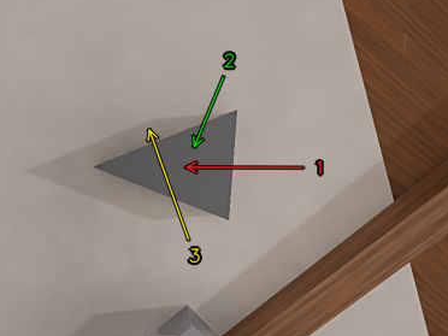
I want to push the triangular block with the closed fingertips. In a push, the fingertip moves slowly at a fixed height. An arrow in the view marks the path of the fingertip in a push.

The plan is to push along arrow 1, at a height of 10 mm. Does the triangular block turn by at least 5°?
No
